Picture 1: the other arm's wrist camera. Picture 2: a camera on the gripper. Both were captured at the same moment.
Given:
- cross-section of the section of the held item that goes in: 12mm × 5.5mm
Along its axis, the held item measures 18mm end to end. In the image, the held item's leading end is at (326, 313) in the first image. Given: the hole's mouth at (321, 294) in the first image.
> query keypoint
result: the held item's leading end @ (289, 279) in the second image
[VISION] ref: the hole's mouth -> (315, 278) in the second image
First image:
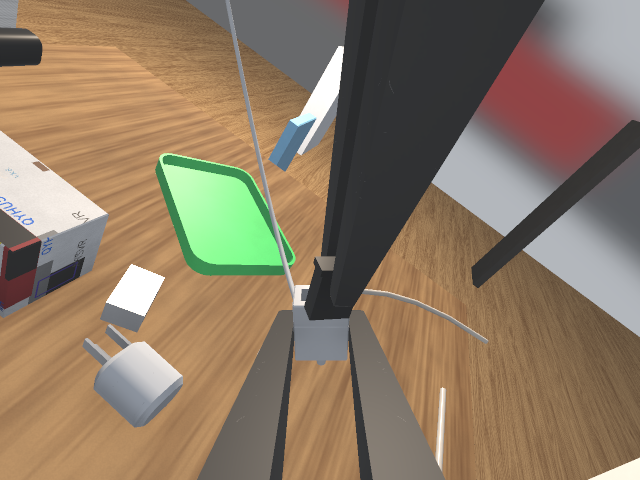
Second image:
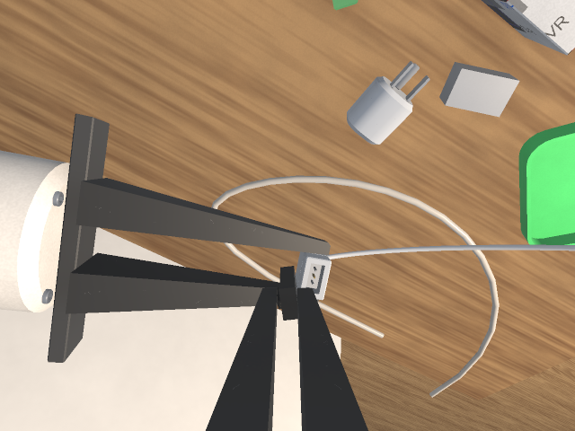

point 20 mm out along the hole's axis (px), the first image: (321, 239)
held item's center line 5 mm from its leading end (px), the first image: (330, 299)
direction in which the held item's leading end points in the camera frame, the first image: [-0.23, 0.82, 0.52]
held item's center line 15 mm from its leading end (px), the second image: (289, 300)
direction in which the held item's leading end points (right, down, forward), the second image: [0.00, -0.36, 0.93]
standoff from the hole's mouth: 2.1 mm
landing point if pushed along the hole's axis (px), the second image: (288, 277)
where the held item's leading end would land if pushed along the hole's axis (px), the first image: (326, 318)

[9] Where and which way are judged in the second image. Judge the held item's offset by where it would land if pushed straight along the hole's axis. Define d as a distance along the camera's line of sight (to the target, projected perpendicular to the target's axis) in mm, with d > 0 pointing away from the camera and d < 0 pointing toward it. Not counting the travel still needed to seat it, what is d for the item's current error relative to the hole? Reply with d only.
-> -3.8

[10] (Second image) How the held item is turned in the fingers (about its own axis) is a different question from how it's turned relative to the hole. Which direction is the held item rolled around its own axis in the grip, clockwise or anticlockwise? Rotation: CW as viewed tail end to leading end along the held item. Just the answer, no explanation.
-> anticlockwise

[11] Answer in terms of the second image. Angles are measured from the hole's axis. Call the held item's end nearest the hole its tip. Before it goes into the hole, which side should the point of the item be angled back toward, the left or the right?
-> It should be angled back toward the left.

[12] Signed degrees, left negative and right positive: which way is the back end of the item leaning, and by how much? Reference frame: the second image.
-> -6.4°

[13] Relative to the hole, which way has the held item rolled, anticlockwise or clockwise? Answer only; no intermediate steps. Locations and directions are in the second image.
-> anticlockwise

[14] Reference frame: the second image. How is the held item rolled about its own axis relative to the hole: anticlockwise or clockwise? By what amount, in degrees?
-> anticlockwise, 18.6 degrees

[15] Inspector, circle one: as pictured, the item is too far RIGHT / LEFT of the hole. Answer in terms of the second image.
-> Left

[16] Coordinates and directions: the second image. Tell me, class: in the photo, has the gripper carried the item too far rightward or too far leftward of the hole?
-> It has carried it too far leftward.

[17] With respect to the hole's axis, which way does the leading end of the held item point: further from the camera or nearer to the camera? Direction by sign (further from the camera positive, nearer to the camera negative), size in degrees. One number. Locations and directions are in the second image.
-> -12.0
